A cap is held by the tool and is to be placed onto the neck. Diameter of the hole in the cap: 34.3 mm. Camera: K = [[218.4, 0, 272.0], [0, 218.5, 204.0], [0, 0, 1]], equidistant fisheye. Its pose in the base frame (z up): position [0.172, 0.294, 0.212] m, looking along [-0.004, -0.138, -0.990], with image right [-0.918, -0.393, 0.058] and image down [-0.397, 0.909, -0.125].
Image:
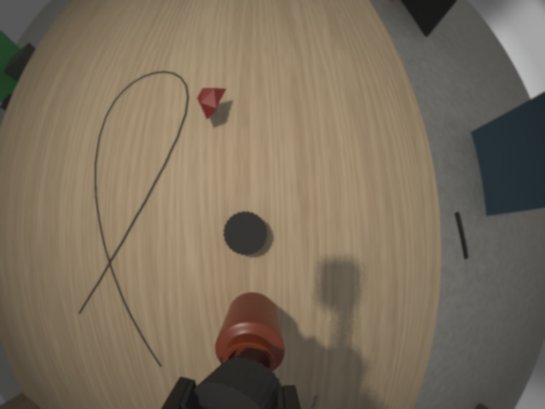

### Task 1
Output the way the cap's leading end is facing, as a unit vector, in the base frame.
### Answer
[-0.32, -0.11, -0.94]

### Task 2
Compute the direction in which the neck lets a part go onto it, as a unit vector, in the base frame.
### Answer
[0.00, 0.00, -1.00]

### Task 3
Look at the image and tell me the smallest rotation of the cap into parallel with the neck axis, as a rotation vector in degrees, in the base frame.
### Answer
[7, -19, 0]

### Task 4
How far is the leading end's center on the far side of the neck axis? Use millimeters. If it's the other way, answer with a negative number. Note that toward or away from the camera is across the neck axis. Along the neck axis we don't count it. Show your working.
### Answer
Leading end at (248, 385), neck at (248, 364)
Gap along the axis ≈ 20.7 mm
Pushed straight on, it lands at (249, 365)
Its miss has a component of 1.1 px further from the camera
Scale that way ≈ 1.21 px/mm
Offset = 1.1 / 1.21 = 0.9 mm
Answer: 0.9

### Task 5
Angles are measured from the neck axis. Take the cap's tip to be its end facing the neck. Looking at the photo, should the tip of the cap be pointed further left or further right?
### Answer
It should be pointed further left.
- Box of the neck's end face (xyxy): [224, 344, 273, 382]
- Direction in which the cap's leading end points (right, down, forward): [0.29, 0.14, 0.95]
